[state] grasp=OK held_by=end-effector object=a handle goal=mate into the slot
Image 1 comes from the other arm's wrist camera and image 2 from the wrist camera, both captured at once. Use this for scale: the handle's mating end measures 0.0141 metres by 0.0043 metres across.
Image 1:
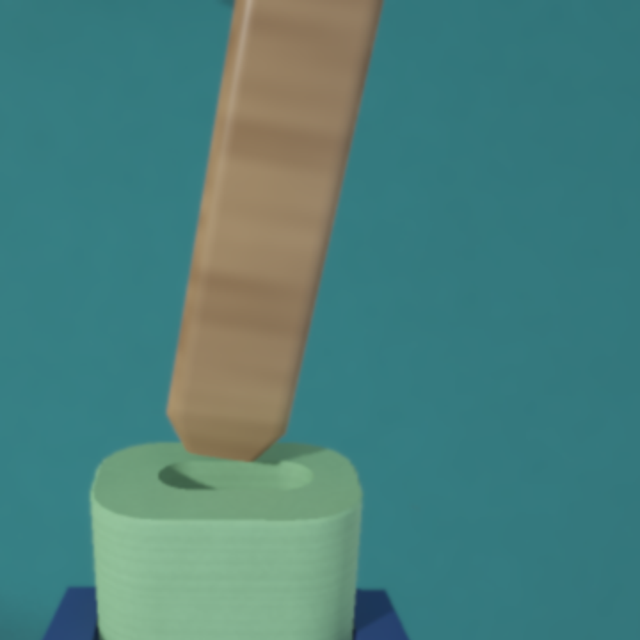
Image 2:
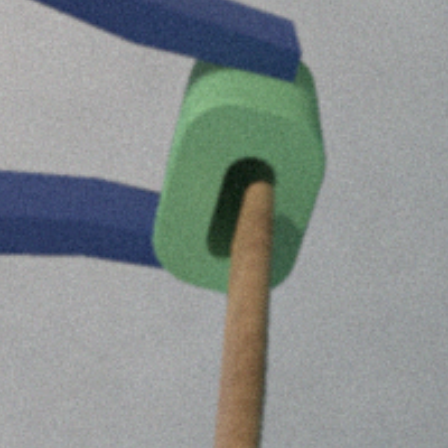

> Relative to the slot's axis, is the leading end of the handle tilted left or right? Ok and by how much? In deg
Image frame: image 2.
2 degrees right
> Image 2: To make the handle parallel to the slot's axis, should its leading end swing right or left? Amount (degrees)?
2 degrees left
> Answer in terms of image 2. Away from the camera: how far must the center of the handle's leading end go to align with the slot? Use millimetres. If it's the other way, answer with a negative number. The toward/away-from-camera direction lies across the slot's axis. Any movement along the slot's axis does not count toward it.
+1.3
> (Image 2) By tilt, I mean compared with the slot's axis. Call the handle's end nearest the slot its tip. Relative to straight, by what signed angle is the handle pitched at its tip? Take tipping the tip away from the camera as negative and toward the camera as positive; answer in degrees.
+10°
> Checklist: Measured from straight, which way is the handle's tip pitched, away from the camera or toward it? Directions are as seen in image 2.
The tip is pitched 10° toward the camera.
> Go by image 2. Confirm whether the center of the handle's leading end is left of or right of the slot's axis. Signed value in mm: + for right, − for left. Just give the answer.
+2.0
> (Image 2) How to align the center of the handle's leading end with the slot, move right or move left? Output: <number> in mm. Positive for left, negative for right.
+2.0
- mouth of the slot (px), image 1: (235, 474)
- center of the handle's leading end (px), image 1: (220, 454)
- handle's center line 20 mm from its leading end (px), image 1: (253, 284)
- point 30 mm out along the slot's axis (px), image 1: (237, 207)
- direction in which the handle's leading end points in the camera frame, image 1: [-0.16, 0.88, 0.44]
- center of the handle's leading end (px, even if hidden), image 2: (254, 209)
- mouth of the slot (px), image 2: (241, 212)
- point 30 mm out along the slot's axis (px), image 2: (238, 294)
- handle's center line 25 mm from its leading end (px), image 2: (247, 304)
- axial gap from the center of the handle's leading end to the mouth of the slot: 2.0 mm
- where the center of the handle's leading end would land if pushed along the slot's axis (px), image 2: (254, 204)
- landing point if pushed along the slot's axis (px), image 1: (220, 469)
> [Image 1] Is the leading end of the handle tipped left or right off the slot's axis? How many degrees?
10 degrees left
